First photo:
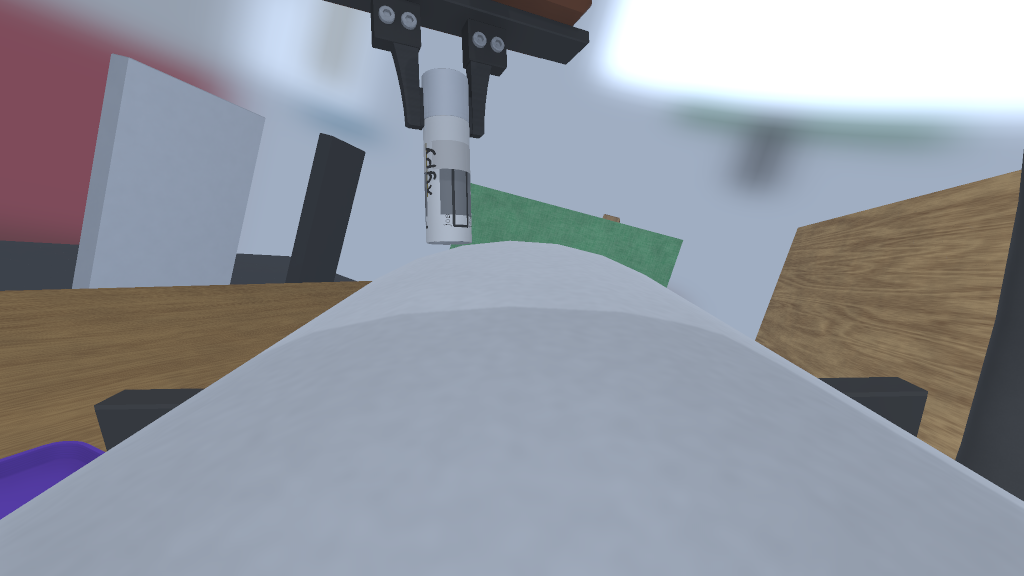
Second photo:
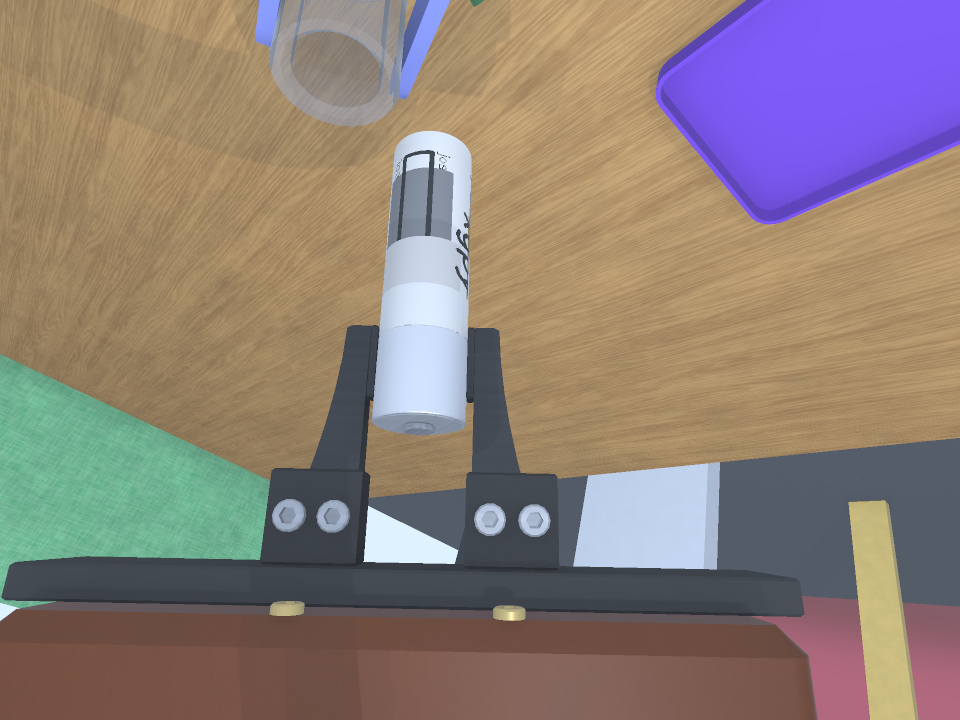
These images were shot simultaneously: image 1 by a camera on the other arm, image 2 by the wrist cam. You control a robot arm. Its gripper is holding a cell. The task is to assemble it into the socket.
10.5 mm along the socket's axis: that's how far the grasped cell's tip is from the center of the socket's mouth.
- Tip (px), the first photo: [449, 243]
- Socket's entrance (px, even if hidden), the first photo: [510, 268]
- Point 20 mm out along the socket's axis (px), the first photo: [509, 218]
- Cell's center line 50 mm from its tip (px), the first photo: [445, 117]
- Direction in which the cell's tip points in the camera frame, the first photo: [0.02, 1.00, 0.05]
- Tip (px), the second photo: [433, 158]
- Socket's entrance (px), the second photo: [336, 78]
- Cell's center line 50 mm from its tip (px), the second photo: [422, 354]
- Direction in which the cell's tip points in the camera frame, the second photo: [0.01, -0.94, 0.35]
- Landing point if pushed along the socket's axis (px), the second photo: [435, 124]
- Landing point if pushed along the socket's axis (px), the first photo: [449, 269]

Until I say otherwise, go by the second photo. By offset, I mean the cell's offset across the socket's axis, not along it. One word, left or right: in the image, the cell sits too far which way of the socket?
right

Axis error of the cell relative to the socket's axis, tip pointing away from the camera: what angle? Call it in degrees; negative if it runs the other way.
0

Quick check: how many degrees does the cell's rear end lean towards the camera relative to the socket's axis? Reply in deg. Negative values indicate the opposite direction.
0

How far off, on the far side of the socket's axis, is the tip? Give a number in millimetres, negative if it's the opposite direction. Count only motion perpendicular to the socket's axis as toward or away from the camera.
8.0

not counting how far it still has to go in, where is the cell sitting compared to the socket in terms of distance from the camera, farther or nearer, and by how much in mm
farther, 8.0 mm

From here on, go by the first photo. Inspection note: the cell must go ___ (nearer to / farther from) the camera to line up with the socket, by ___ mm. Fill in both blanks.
Nearer to, 4.2 mm

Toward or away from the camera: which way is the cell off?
Away from the camera

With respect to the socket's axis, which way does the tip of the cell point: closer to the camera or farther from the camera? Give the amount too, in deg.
0 deg
